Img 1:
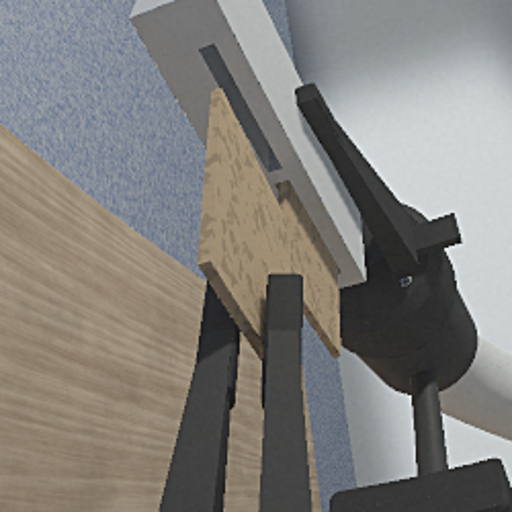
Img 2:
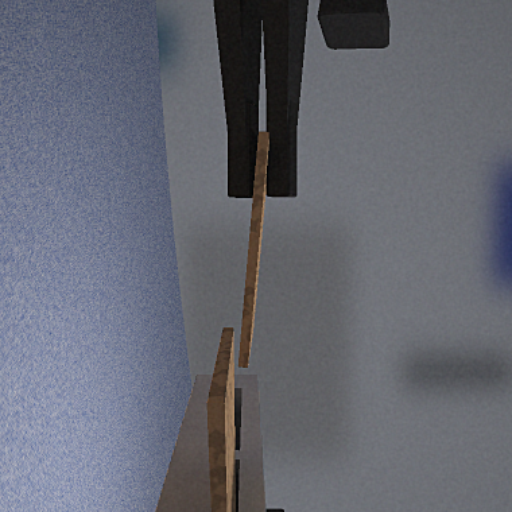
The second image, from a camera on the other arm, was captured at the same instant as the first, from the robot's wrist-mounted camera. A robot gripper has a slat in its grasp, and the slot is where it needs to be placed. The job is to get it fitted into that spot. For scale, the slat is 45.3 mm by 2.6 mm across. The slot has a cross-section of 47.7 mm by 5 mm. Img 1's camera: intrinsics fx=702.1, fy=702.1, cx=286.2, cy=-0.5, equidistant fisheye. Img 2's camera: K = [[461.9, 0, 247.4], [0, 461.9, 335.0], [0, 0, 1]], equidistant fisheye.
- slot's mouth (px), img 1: [242, 112]
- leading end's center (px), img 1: [250, 158]
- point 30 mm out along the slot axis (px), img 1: [233, 180]
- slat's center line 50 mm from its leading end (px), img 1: [252, 299]
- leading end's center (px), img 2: [246, 346]
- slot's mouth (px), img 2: [233, 414]
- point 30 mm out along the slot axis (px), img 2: [232, 324]
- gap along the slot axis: 23.1 mm
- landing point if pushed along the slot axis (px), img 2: [246, 414]
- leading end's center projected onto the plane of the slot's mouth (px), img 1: [255, 107]
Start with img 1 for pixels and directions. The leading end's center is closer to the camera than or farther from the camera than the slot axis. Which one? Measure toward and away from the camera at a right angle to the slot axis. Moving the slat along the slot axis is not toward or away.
closer
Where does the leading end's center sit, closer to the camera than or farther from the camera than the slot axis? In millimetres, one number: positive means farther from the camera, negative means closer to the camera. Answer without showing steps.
-2.3
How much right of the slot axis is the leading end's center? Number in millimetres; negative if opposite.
3.7
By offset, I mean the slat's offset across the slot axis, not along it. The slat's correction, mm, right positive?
-3.7 mm
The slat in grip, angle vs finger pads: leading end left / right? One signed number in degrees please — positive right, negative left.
-3.9
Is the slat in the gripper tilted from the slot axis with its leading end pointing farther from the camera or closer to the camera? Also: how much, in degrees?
farther, 3.9°
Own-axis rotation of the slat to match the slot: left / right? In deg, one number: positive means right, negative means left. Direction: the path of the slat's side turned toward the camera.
-2.6
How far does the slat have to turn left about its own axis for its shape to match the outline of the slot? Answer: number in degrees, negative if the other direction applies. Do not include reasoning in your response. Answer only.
2.6
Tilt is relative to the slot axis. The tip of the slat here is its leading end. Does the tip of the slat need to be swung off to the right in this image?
Yes.
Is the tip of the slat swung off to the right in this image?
No.
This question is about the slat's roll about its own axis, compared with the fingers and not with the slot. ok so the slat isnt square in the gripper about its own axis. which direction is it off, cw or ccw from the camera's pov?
ccw
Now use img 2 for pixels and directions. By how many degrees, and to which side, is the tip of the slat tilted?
5.0° to the left
